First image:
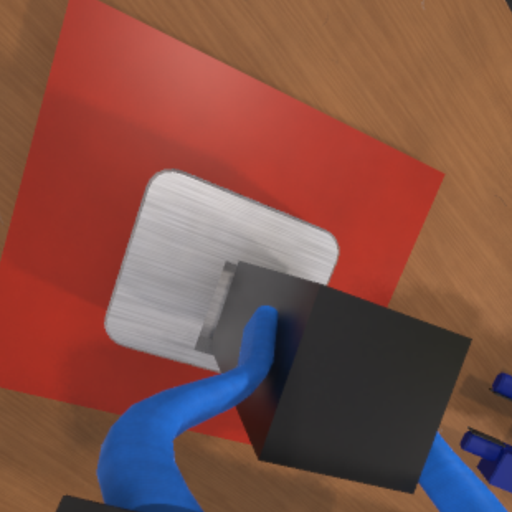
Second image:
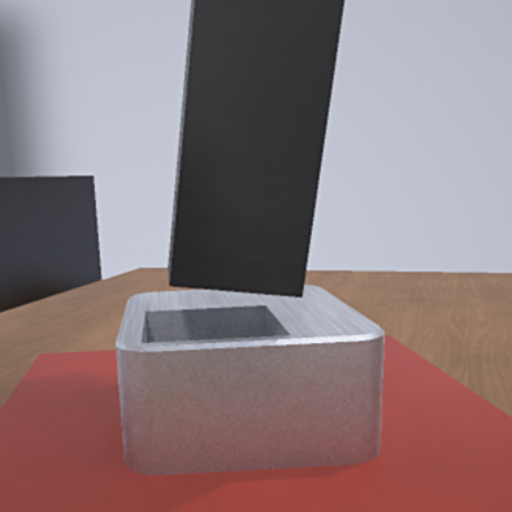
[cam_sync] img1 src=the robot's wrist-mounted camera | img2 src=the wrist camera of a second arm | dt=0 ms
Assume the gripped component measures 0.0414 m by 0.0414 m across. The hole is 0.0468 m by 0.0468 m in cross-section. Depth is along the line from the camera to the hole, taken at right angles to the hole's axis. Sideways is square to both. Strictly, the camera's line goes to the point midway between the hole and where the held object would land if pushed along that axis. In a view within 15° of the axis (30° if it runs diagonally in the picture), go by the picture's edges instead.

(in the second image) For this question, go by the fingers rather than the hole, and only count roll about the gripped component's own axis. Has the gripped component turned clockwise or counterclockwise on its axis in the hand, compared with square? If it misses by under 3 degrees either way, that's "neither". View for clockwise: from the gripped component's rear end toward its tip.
counterclockwise
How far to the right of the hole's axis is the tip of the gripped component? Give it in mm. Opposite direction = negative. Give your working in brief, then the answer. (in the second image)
Tip at (228, 281), hole at (210, 322)
Gap along the axis ≈ 14.2 mm
Pushed straight in, it lands at (229, 321)
Its miss has a component of 19.5 px right
Scale that way ≈ 2.88 px/mm
Offset = 19.5 / 2.88 = 6.8 mm
Answer: 6.8
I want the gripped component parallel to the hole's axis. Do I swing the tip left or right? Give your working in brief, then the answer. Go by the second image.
Tip at (228, 281)
50 mm back along its center line: (245, 128)
If it were straight, that would be at (224, 127)
The difference has a component of 21.3 px right
At about 3.12 px/mm, that's 21.3 / 3.12 = 6.8 mm
Its rear end leans asin(6.8 / 50) = 8° that way, so its tip points left
Answer: right
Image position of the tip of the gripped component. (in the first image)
(266, 317)
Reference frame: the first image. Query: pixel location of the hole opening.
(255, 320)
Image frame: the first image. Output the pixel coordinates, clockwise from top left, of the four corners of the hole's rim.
(225, 261), (314, 292), (281, 375), (193, 349)
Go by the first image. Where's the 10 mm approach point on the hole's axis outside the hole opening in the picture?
(257, 326)
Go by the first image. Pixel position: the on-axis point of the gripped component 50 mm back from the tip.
(292, 337)
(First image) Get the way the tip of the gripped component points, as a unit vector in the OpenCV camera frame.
[-0.30, -0.17, 0.94]
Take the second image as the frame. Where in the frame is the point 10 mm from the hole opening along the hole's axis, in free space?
(209, 293)
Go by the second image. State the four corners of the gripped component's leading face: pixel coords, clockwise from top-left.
(167, 268), (277, 277), (302, 297), (169, 286)
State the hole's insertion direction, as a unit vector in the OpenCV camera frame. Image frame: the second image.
[0.05, 0.97, 0.24]
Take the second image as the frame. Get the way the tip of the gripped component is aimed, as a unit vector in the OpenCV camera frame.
[-0.09, 0.97, 0.23]
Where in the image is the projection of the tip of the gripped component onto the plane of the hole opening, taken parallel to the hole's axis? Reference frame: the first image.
(262, 309)
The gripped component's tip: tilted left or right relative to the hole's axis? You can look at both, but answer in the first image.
left
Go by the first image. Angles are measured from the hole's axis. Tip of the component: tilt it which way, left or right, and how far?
6° to the right
